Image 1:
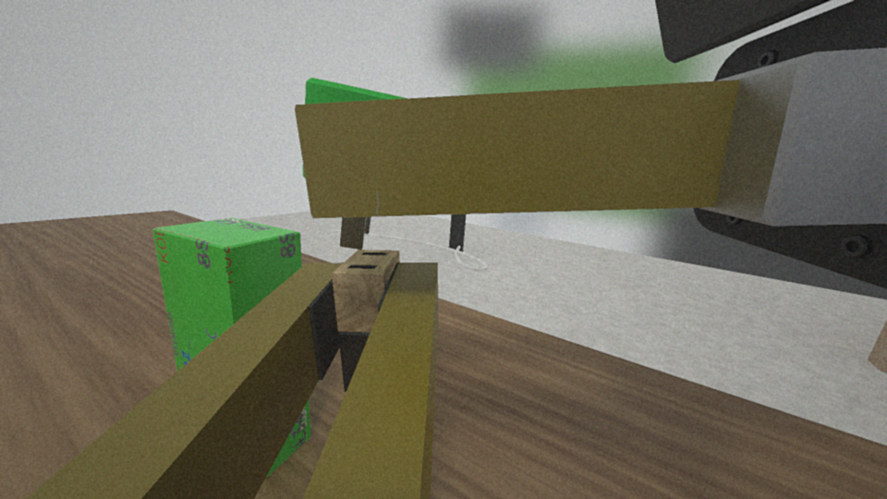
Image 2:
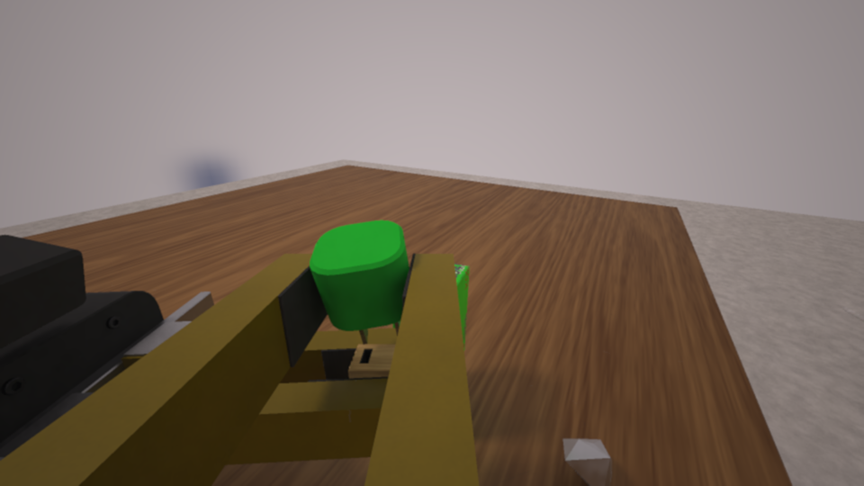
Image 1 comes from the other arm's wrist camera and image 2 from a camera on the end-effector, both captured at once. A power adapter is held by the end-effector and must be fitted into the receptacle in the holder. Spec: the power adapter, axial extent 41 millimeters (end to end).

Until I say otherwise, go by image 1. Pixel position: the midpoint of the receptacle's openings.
[368, 259]
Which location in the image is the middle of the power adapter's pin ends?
[355, 239]
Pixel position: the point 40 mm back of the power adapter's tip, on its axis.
[370, 97]
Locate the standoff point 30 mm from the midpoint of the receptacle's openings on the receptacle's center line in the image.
[361, 159]
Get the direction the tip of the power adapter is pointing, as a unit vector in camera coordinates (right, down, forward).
[-0.20, 0.91, 0.38]
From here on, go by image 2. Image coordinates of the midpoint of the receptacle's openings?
[383, 356]
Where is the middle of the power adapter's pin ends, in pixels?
[382, 335]
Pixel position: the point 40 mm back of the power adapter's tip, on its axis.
[358, 246]
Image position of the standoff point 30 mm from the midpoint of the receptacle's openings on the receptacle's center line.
[377, 283]
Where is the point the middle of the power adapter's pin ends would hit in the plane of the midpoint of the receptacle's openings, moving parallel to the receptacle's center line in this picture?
[383, 349]
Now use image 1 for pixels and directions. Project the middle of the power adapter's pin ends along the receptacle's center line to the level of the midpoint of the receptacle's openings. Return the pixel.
[357, 260]
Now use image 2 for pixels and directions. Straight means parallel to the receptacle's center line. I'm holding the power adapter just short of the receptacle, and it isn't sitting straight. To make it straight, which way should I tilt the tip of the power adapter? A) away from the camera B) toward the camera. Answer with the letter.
B
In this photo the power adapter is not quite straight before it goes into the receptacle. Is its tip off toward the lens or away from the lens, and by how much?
Away from the lens, 11°
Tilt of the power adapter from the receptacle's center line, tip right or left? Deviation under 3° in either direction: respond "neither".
Right
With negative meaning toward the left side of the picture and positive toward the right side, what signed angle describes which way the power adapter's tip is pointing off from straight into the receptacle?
+8°
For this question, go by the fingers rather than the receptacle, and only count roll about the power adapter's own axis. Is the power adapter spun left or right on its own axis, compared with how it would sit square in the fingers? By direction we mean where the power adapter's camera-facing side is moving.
Right
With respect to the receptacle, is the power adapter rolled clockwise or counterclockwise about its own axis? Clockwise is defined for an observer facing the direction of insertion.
Counterclockwise
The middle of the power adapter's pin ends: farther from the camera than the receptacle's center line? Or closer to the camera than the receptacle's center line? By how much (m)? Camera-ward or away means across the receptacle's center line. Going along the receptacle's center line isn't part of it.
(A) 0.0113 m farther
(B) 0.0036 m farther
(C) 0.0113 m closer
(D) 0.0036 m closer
B
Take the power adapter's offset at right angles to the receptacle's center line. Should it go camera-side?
Yes.
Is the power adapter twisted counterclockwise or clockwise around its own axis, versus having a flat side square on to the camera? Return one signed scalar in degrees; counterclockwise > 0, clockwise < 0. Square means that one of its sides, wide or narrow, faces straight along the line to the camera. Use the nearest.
-11
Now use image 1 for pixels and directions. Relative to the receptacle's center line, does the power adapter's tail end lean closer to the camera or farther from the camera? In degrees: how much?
Closer, 9°
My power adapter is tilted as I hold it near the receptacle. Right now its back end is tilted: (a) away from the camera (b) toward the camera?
b
